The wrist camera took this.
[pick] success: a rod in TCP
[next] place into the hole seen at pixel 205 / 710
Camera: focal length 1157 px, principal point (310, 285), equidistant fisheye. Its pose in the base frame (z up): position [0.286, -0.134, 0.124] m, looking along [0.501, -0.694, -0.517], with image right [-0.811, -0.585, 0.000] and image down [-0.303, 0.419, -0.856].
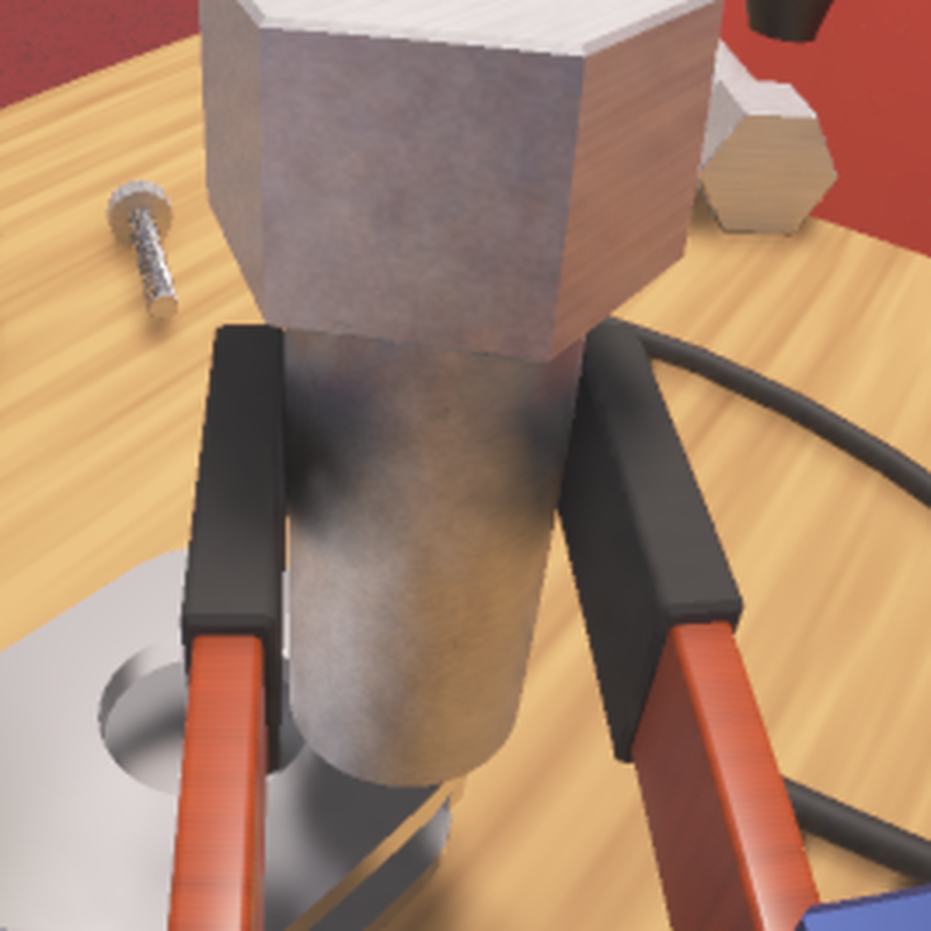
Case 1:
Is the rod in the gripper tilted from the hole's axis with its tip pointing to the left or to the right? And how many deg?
0.0°

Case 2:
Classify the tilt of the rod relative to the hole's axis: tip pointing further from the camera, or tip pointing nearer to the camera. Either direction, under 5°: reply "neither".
neither

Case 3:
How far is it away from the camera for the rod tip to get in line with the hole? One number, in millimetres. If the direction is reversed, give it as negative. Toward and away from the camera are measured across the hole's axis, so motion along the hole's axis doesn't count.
5.3

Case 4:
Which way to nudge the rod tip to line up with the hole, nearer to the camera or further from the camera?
further

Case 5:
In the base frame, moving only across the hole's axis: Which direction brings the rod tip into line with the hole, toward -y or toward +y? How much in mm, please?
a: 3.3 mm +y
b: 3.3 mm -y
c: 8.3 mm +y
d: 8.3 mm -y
c

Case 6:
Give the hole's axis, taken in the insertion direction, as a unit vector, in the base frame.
[0.00, 0.00, -1.00]

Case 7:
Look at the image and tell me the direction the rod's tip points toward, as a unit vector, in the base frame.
[0.00, 0.00, -1.00]

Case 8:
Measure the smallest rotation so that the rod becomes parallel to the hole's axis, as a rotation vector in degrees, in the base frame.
[0, 0, 0]

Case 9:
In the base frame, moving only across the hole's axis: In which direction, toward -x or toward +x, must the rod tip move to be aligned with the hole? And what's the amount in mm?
+x, 20.1 mm

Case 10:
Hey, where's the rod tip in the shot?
(405, 693)

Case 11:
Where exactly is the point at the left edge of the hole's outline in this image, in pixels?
(98, 708)

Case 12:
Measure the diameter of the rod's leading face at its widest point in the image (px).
229 px

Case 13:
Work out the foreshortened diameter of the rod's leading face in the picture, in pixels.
175 px

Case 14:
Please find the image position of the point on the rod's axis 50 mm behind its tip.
(438, 265)

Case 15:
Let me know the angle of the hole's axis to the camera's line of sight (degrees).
38.1°

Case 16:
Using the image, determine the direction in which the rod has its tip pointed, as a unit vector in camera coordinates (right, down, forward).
[0.00, 0.86, 0.52]

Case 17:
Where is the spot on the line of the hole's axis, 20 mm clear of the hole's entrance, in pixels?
(192, 586)

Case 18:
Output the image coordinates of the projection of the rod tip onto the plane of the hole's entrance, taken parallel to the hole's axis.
(399, 747)

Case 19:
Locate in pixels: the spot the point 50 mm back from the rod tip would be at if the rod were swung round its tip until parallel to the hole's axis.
(438, 265)

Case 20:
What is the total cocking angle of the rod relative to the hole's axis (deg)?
0.0°
